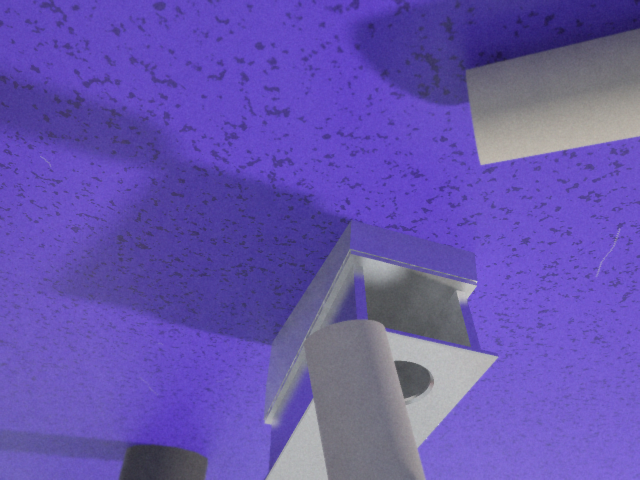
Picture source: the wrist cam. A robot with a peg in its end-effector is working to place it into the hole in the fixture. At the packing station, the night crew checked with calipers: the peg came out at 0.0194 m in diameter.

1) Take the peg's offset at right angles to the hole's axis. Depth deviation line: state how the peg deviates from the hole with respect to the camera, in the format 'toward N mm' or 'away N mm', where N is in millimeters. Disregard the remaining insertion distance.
toward 27.1 mm
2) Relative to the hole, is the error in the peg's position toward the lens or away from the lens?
Toward the lens
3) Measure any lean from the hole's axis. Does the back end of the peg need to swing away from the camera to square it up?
No
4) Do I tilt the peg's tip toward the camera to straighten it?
No.
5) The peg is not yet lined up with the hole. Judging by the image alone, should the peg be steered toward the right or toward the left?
Toward the right
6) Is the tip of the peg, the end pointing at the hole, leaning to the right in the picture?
No
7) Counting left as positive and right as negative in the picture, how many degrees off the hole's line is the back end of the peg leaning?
-8°
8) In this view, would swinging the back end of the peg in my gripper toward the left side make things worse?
No
